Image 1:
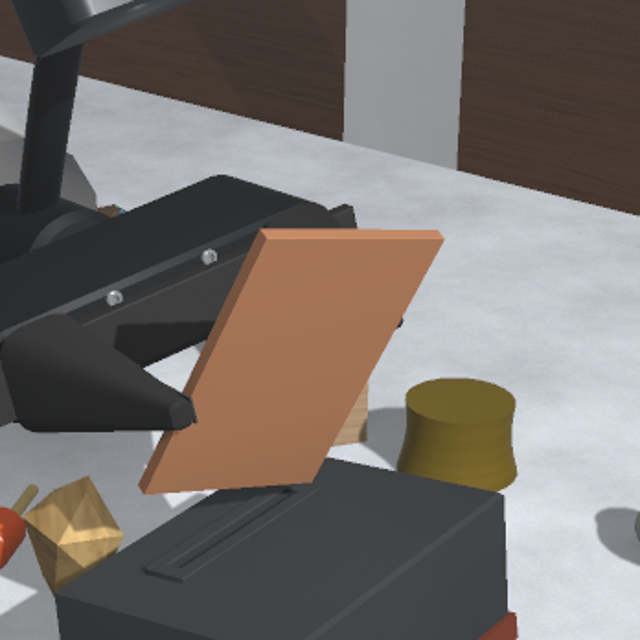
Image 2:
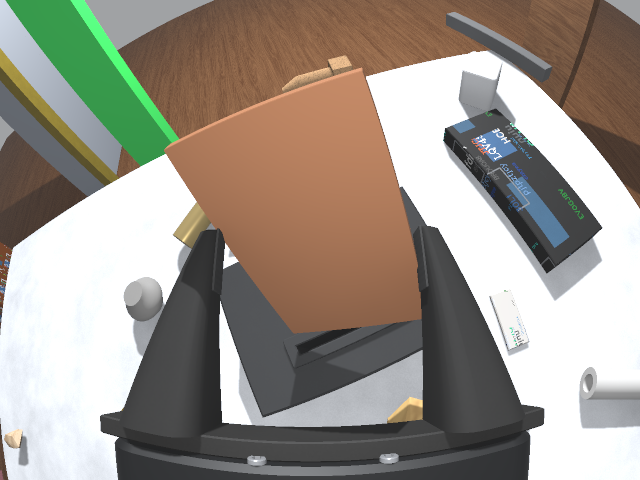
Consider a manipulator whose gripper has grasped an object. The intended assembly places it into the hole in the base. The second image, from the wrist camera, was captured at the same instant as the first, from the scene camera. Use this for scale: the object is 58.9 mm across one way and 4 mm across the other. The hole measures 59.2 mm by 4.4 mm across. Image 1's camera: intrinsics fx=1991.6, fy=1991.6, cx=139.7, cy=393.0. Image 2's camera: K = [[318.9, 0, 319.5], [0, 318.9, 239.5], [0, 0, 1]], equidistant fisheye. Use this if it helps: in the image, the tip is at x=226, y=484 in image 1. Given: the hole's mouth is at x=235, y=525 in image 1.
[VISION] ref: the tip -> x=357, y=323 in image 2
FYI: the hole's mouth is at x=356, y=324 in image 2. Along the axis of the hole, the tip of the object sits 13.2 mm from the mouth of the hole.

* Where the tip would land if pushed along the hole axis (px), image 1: x=230, y=525

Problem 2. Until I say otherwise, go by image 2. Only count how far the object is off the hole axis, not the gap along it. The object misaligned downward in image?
Yes

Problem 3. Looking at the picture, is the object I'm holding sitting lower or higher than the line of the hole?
lower
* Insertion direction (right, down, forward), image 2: [0.15, 0.36, 0.92]
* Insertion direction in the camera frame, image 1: [0.09, 0.93, 0.36]
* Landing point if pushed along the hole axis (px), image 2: x=359, y=326

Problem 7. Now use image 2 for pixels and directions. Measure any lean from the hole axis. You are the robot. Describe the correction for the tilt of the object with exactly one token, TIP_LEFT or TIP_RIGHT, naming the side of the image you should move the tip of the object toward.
TIP_LEFT

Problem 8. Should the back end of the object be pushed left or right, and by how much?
Right, 13°
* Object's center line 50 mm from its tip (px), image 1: x=292, y=356

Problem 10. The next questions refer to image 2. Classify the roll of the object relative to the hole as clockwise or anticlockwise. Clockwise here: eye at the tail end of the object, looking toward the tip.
Clockwise

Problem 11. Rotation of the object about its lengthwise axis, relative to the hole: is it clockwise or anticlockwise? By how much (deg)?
Clockwise, 24°
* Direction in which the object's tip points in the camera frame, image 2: [0.36, 0.72, 0.59]
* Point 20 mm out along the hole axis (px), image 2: x=354, y=319

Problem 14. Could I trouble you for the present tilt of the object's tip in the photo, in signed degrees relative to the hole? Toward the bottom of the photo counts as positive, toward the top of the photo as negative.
+27°

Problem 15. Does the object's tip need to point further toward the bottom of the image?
No
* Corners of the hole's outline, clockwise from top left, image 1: x=168, y=563, x=287, y=486, x=299, y=489, x=180, y=567
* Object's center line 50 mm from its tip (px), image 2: x=313, y=235

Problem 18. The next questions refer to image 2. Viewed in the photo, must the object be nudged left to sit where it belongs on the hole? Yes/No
Yes
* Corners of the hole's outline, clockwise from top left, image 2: x=295, y=346, x=411, y=292, x=415, y=300, x=299, y=354
